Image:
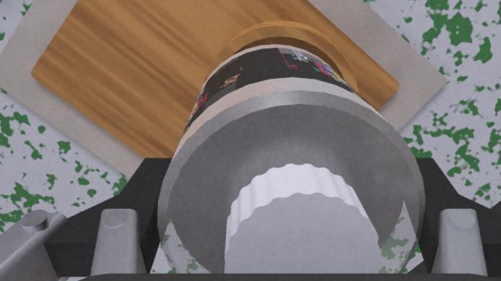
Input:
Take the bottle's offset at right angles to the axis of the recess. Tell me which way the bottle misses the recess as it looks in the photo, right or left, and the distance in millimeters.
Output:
Left, 1.6 millimeters
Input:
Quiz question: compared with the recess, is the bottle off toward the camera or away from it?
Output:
Toward it
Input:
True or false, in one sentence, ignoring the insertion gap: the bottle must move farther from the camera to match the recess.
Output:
True, it must move farther from the camera.
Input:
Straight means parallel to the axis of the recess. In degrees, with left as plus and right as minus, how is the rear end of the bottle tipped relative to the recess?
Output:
-6°
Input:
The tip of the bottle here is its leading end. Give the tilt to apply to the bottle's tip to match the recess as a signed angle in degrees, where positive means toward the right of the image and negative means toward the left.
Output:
+6°
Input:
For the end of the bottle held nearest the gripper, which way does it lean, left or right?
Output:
right
